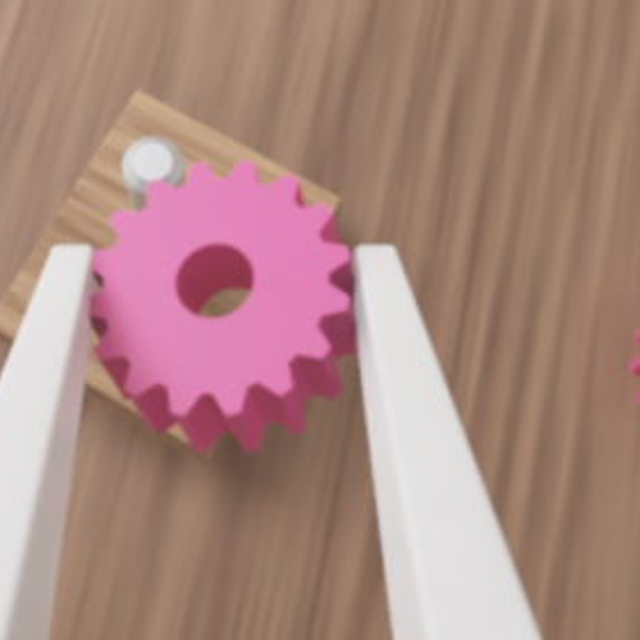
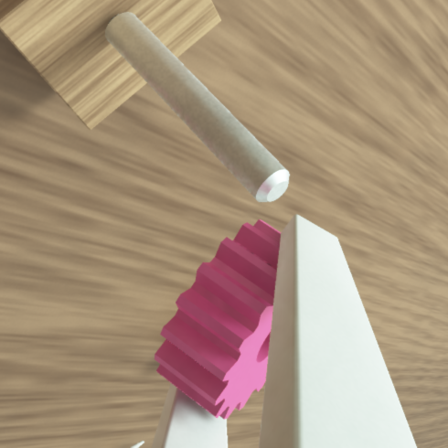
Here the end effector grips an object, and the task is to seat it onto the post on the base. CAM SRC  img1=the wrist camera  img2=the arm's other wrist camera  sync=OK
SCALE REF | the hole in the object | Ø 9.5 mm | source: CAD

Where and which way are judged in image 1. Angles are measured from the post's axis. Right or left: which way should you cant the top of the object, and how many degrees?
Right, 10 degrees
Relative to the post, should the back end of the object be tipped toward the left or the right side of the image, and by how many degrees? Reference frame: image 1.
Toward the right side, 10 degrees
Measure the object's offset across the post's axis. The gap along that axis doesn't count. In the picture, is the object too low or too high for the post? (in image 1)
It's too low in the picture.
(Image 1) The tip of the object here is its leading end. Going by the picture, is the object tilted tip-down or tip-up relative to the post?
tip-down
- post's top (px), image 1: (152, 161)
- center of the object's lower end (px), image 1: (233, 324)
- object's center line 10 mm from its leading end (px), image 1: (219, 291)
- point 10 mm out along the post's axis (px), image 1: (148, 138)
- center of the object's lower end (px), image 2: (214, 297)
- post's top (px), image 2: (277, 191)
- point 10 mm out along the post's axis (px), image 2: (309, 224)
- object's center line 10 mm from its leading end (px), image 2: (258, 329)
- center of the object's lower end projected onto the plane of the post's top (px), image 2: (165, 238)
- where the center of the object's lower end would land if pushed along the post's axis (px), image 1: (233, 348)
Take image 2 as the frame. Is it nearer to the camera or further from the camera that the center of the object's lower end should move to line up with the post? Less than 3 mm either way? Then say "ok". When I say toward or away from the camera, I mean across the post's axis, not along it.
further
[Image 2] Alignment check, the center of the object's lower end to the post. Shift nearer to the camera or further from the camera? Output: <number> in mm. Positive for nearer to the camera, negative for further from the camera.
-18
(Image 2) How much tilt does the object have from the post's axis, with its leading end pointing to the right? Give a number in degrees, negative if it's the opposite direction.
-14
